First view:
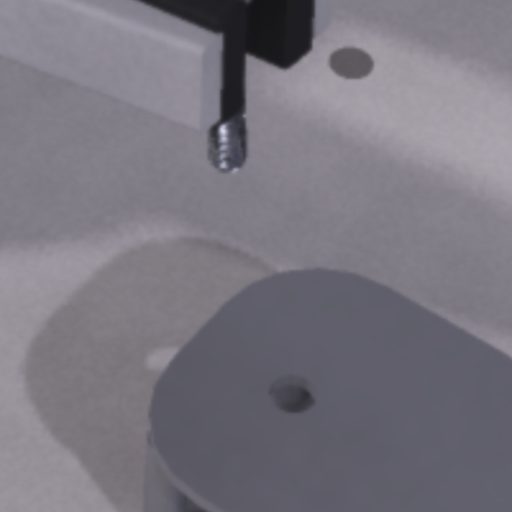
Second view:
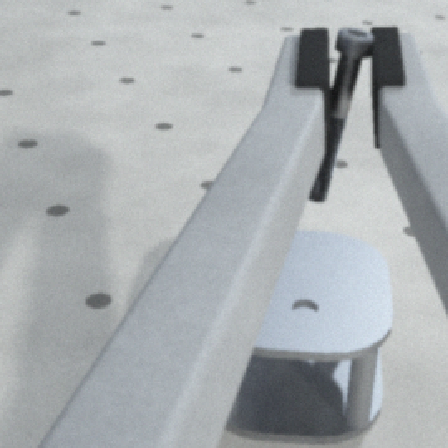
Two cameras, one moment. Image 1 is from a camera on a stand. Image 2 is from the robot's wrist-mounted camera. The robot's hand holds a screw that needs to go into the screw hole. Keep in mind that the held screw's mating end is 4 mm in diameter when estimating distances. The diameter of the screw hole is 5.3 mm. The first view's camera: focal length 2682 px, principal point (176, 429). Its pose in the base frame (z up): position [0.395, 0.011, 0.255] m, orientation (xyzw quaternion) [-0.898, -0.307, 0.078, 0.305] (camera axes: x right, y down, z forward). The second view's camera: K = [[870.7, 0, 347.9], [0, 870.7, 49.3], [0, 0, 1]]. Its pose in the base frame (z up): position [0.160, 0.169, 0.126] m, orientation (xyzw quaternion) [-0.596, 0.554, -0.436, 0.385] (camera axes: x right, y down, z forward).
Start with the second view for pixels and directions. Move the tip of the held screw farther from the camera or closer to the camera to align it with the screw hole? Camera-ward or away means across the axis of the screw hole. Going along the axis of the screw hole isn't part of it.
farther

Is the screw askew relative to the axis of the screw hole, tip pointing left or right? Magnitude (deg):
left, 8°

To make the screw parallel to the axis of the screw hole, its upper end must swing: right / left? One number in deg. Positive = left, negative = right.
8
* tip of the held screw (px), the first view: (227, 158)
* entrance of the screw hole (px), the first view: (293, 393)
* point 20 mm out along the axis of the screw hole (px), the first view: (308, 277)
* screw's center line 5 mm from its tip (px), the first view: (227, 129)
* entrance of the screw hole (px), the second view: (305, 307)
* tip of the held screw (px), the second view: (315, 197)
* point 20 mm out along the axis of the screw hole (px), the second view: (313, 218)
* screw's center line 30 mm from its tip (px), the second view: (355, 38)
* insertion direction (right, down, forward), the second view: [-0.09, 0.94, 0.32]
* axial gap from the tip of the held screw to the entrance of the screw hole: 30.7 mm
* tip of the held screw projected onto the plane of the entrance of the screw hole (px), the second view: (302, 343)
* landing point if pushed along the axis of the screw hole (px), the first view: (210, 343)
